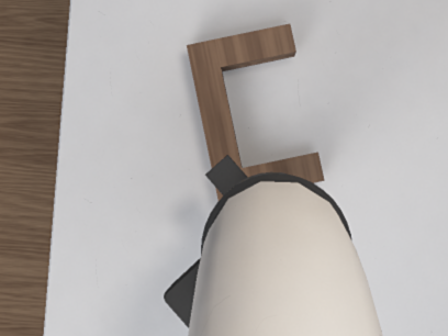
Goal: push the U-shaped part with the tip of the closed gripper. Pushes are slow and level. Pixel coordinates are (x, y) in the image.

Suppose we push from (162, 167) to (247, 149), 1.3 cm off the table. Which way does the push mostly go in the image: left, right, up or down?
right

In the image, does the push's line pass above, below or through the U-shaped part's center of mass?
Below it

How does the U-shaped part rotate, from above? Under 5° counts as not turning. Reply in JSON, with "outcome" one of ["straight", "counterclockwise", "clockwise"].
{"outcome": "counterclockwise"}
